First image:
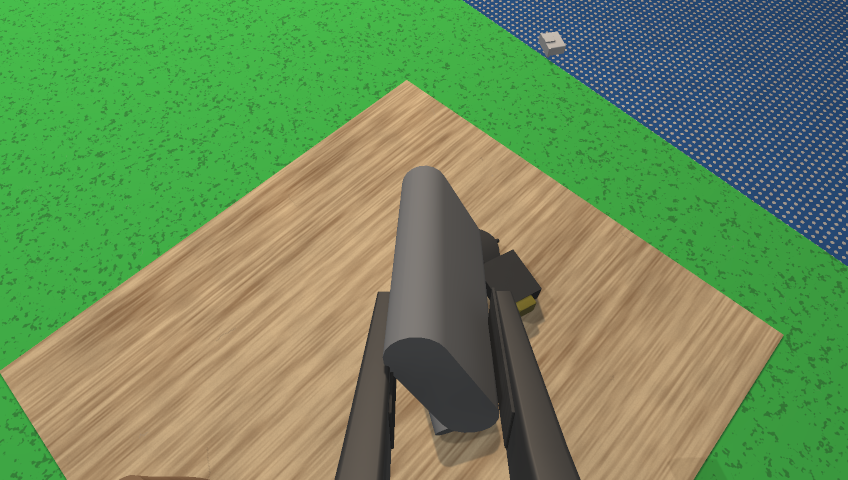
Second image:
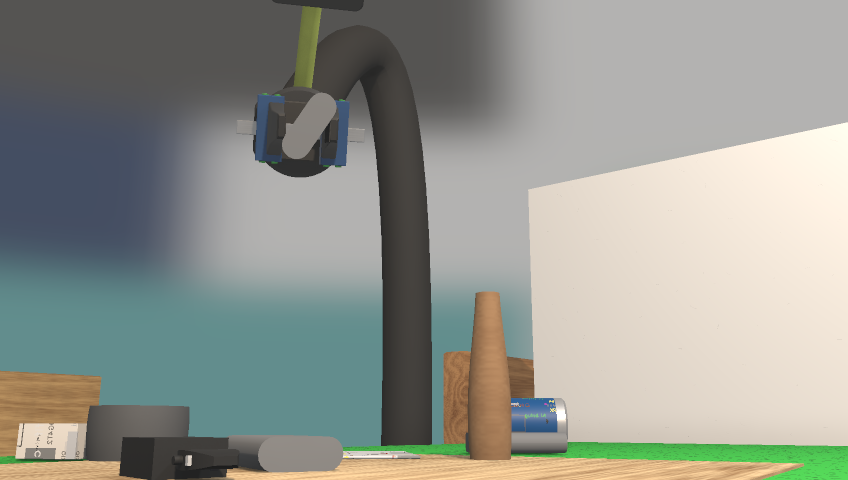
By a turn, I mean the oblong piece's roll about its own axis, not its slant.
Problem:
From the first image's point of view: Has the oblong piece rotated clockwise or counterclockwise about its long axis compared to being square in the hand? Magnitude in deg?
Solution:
Counterclockwise, 31.1 degrees
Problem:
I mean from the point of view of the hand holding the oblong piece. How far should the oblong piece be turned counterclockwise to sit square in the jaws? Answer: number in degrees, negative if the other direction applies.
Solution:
-31.1
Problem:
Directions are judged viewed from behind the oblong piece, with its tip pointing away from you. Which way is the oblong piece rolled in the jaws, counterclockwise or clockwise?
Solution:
Counterclockwise
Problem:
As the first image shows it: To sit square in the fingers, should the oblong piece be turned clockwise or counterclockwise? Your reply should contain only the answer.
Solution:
Clockwise
